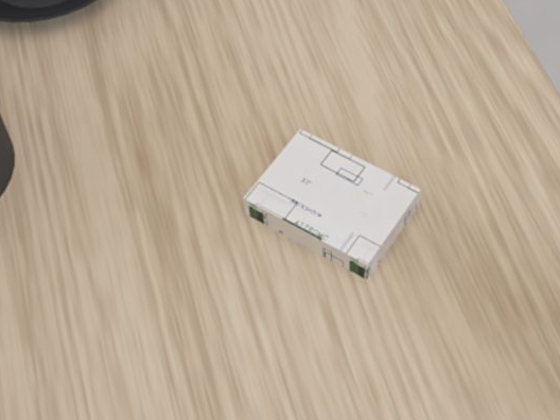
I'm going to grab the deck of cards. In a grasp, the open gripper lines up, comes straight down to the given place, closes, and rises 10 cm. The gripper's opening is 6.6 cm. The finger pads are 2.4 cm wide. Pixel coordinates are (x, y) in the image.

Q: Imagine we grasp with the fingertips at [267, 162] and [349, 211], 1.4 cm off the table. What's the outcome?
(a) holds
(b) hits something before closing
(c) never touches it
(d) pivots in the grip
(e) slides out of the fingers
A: b
